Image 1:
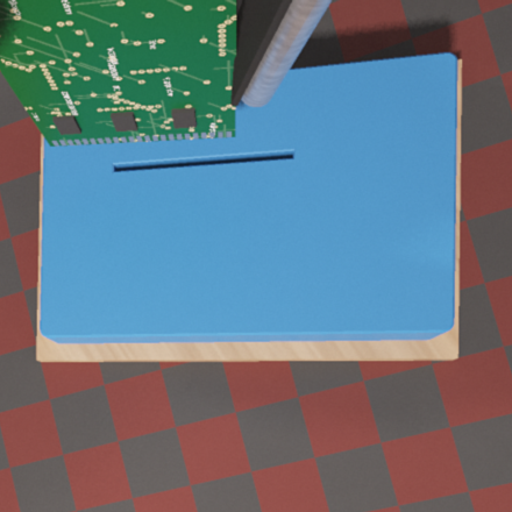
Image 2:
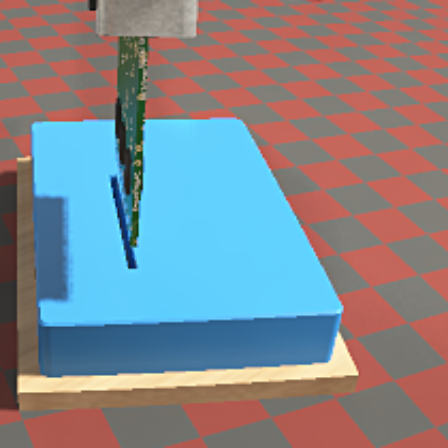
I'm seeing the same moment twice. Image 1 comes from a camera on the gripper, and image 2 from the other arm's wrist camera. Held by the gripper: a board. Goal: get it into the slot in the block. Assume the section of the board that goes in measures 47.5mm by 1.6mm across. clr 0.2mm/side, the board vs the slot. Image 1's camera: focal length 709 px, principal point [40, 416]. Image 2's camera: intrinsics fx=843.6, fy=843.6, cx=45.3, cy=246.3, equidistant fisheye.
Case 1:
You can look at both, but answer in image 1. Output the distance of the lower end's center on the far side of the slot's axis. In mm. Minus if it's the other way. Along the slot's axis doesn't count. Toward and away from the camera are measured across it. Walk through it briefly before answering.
Image 1: lower end at [139, 139], slot at [200, 161]
Image 2: lower end at [125, 193], slot at [121, 217]
Let g be the gap along the axis, d the offset away from image 1's camera, and s the offset to the right in image 1
s ≈ -14.1 mm
In image 1 it looks 8.3 mm out along the axis: 0.35 g + 0.93 d + 0.09 s = 8.3
In image 2 it looks 5.6 mm out along the axis: 0.86 g - 0.18 d + 0.48 s = 5.6
Solving: g = 15.3 mm, d = 4.5 mm
=> 4.5

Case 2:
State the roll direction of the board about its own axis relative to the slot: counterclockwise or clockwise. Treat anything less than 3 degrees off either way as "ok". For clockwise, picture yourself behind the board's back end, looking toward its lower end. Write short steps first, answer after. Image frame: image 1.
Across its lower end, its midline runs from [52, 143] to [233, 134]
Matched to the slot, that would run from [52, 146] to [233, 131]
So it's rolled about 2° clockwise
=> ok
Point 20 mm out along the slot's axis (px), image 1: [197, 131]
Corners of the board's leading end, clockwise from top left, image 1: [52, 140], [233, 131], [233, 137], [51, 146]
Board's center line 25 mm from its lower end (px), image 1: [125, 95]
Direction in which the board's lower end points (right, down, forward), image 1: [0.26, 0.01, 0.97]
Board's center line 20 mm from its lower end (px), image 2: [128, 117]
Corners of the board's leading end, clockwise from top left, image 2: [115, 150], [121, 150], [137, 246], [129, 246]
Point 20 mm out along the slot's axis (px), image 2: [123, 148]
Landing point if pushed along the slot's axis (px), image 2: [123, 247]
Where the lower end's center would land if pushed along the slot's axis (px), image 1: [146, 161]

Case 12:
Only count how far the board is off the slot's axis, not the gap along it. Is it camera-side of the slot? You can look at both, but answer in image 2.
Yes.

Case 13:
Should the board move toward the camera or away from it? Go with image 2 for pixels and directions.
away
